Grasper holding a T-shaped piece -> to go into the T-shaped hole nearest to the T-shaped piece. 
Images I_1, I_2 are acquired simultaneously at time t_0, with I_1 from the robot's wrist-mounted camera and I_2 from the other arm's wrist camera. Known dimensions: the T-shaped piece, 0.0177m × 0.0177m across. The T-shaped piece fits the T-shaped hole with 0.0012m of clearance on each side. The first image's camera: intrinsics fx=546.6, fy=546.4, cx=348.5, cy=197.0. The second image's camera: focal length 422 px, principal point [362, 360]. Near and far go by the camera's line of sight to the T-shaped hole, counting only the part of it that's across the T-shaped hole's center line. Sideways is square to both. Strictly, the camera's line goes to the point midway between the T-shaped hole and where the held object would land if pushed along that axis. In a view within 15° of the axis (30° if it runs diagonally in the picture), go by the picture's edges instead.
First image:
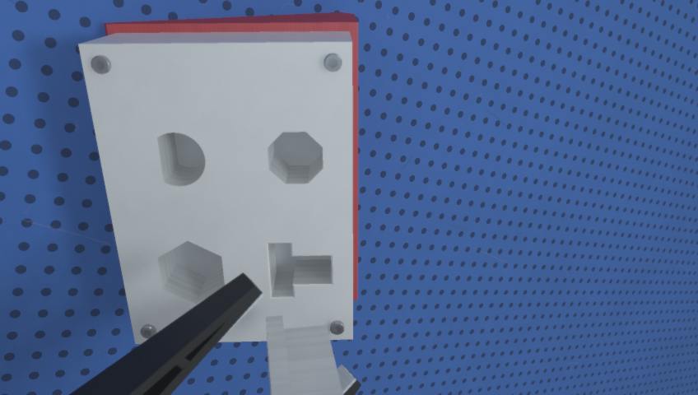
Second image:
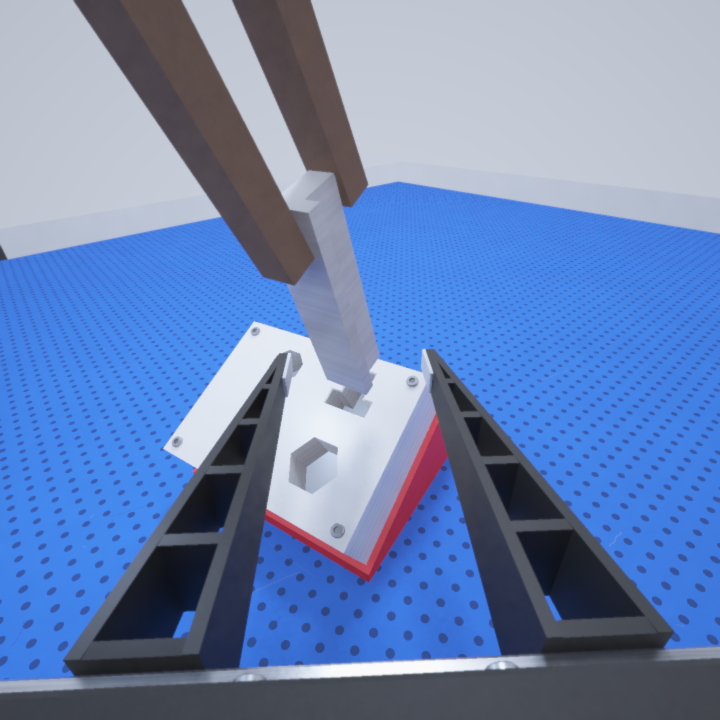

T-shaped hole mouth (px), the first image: [300, 271]
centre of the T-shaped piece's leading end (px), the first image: [297, 338]
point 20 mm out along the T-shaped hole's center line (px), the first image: [296, 305]
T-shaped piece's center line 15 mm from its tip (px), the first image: [302, 373]
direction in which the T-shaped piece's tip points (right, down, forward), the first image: [-0.18, -0.39, 0.90]
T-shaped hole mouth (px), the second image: [354, 389]
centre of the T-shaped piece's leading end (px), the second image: [358, 369]
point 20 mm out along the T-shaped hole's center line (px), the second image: [339, 365]
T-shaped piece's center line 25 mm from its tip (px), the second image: [343, 322]
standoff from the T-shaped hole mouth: 22.7 mm
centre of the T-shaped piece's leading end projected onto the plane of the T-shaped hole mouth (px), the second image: [374, 397]
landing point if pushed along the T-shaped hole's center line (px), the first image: [301, 296]

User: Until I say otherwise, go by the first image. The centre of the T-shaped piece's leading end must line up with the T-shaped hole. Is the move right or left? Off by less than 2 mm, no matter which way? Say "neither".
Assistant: neither

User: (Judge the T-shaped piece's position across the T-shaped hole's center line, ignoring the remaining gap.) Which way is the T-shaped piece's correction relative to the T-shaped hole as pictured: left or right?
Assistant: Left

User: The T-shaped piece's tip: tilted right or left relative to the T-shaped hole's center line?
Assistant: left

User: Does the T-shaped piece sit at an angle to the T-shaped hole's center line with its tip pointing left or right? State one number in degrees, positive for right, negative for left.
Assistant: -9

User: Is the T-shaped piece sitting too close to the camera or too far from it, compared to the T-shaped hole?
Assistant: Too far

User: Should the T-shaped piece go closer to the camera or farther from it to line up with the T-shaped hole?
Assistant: Closer

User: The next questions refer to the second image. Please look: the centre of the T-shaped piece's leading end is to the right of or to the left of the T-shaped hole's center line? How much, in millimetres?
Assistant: 5.5 mm right

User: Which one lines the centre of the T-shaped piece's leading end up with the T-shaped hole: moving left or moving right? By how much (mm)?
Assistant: 5.5 mm left
